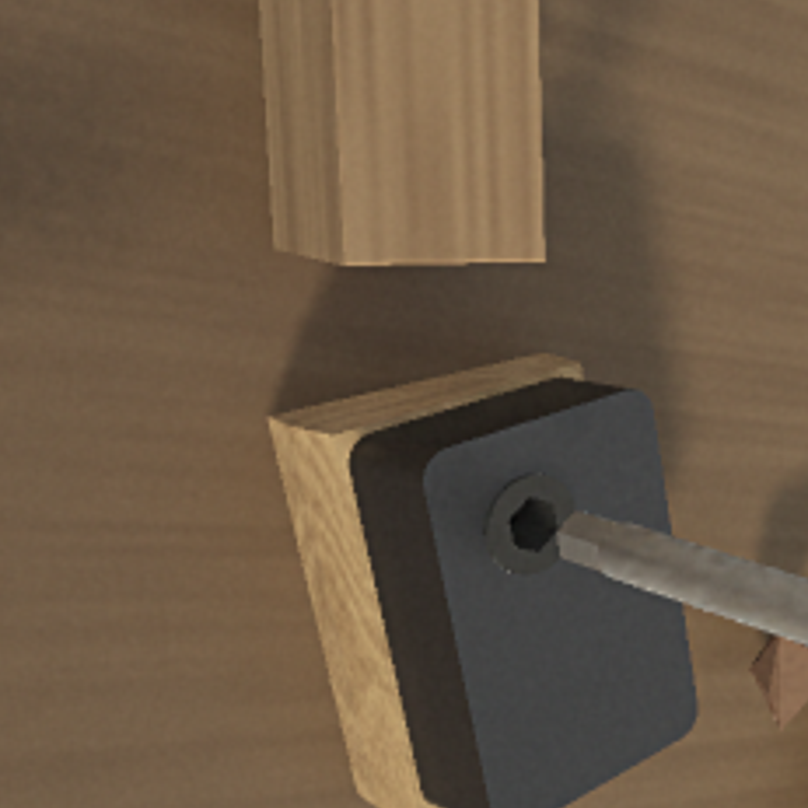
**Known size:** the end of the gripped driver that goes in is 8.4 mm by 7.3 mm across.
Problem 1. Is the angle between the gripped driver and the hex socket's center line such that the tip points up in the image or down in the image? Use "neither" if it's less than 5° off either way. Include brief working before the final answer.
Tip at (577, 535)
30 mm back along its center line: (716, 581)
If it were straight, that would be at (721, 571)
The difference has a component of 11.6 px down in the image
At about 7.22 px/mm, that's 11.6 / 7.22 = 1.6 mm
Its tail end leans asin(1.6 / 30) = 3° that way, so its tip points up in the image
Answer: neither

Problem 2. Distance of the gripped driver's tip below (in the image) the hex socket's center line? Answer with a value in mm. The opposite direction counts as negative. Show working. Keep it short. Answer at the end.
Tip at (577, 535), hex socket at (533, 525)
Gap along the axis ≈ 9.7 mm
Pushed straight in, it lands at (535, 525)
Its miss has a component of 0.2 px down in the image
Scale that way ≈ 6.62 px/mm
Offset = 0.2 / 6.62 = 0.0 mm
Answer: 0.0

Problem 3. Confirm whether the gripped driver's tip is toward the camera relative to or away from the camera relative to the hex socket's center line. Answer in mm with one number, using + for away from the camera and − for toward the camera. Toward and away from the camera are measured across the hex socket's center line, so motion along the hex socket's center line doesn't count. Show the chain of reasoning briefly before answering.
Tip at (577, 535), hex socket at (533, 525)
Gap along the axis ≈ 9.7 mm
Pushed straight in, it lands at (535, 525)
Its miss has a component of 1.1 px away from the camera
Scale that way ≈ 5.51 px/mm
Offset = 1.1 / 5.51 = 0.2 mm
Answer: +0.2

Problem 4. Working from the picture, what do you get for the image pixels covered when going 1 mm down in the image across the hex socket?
6.6
